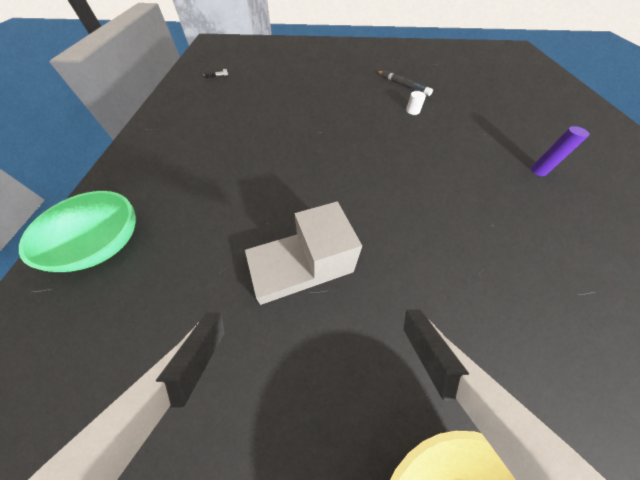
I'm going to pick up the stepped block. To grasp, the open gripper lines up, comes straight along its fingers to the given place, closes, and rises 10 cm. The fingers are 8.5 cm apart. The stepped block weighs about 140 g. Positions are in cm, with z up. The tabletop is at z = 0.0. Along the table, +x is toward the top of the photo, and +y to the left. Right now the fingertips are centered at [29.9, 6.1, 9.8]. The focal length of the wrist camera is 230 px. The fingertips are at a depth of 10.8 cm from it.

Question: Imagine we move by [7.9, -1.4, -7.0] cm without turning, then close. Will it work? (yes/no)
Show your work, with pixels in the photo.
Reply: Open fingertips: [285, 251] and [378, 250]
Their height above the table: 2.8 cm
Way in: clear.
The fingers overlap it by 3.1 cm from their tips.
Width at the pads: 4.7 cm
Once gripped, the pads press on it about 10° from head-on.
Weight: about 140 g
Center of mass: [311, 251]
The pads can hold that.
Answer: yes

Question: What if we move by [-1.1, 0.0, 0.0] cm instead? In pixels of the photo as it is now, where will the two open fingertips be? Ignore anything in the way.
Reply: [217, 349] and [409, 345]

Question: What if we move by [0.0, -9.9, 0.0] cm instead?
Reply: [434, 323] and [609, 320]
